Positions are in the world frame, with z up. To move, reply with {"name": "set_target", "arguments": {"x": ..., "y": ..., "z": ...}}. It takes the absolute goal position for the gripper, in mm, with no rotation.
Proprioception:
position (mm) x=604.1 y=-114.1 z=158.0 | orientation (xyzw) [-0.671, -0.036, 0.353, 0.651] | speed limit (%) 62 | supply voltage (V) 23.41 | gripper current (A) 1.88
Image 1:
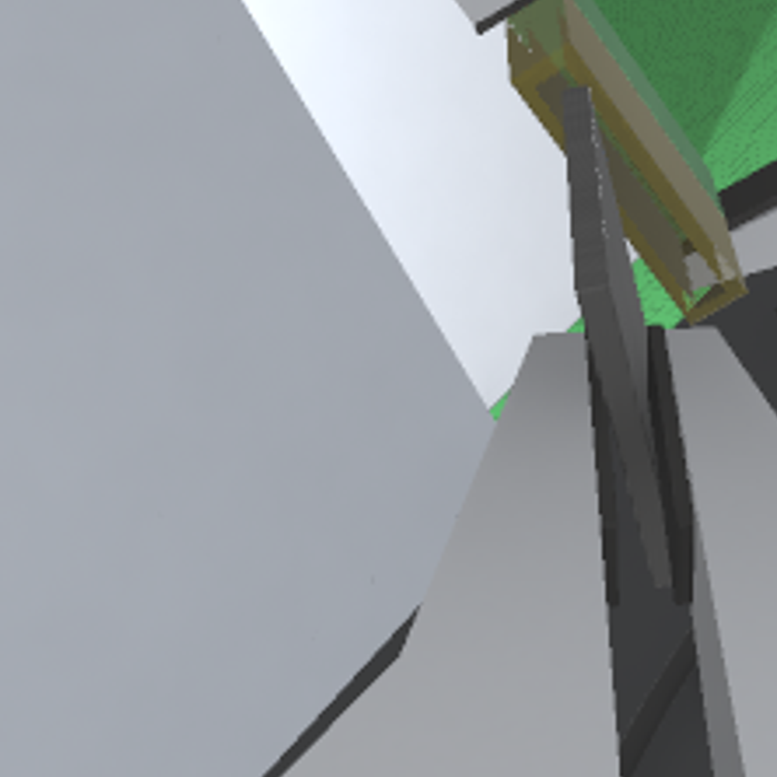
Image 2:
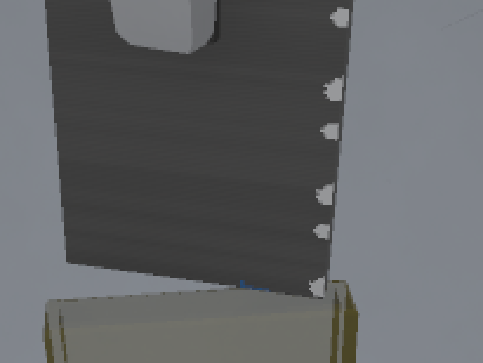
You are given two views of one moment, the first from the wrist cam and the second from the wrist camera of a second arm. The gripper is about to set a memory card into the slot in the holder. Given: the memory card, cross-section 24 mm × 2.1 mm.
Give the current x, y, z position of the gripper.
x=604.1 y=-114.1 z=158.0
